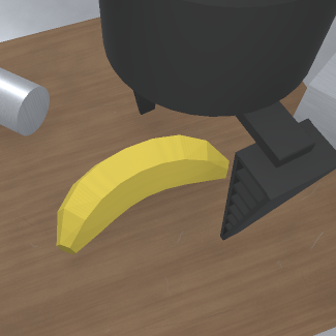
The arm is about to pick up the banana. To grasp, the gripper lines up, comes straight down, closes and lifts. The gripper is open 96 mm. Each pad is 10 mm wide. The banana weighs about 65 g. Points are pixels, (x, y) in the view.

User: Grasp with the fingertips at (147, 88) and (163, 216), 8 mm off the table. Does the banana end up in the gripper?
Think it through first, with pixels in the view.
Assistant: Way in: clear.
The fingers overlap it by 23 mm from their tips.
Width at the pads: 39 mm
Once gripped, the pads press on it head-on.
Weight: about 65 g
Center of mass: (137, 179), 15 mm horizontally from the middle of where it's gripped
The pads can hold that.
Answer: Yes.
